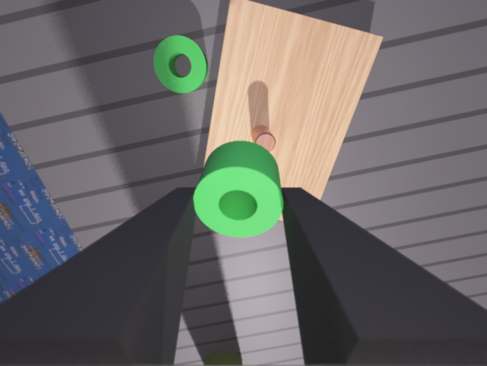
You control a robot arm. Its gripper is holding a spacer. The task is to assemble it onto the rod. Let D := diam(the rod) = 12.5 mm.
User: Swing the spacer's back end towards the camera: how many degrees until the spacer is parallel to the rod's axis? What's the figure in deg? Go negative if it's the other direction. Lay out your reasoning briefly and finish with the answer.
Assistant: Leading end at [241, 174]
10 mm back along its center line: [239, 189]
If it were straight, that would be at [242, 185]
The difference has a component of 3.0 px away from the camera
At about 2.47 px/mm, that's 3.0 / 2.47 = 1.2 mm
Its back end leans asin(1.2 / 10) = 7° that way, so its leading end points towards the camera
Answer: 7
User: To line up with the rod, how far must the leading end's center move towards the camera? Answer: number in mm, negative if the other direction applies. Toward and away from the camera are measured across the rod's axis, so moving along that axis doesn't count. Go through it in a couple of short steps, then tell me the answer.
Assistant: Leading end at [241, 174], rod at [265, 143]
Gap along the axis ≈ 47.3 mm
Pushed straight on, it lands at [236, 143]
Its miss has a component of 9.7 px towards the camera
Scale that way ≈ 1.67 px/mm
Offset = 9.7 / 1.67 = 5.8 mm
Answer: -5.8
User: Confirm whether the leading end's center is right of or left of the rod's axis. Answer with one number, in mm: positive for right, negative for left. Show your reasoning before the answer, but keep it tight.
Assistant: Leading end at [241, 174], rod at [265, 143]
Gap along the axis ≈ 47.3 mm
Pushed straight on, it lands at [236, 143]
Its miss has a component of 27.1 px left
Scale that way ≈ 1.73 px/mm
Offset = 27.1 / 1.73 = 15.7 mm
Answer: -15.7
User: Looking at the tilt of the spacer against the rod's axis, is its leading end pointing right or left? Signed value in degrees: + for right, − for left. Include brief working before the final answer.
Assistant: Leading end at [241, 174]
10 mm back along its center line: [239, 189]
If it were straight, that would be at [242, 185]
The difference has a component of 4.4 px left
At about 2.71 px/mm, that's 4.4 / 2.71 = 1.6 mm
Its back end leans asin(1.6 / 10) = 9° that way, so its leading end points right
Answer: 9
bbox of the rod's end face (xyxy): [256, 134, 274, 152]
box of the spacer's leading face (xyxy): [204, 140, 278, 203]
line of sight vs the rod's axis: 18°
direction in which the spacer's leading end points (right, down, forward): [0.07, -0.56, 0.82]
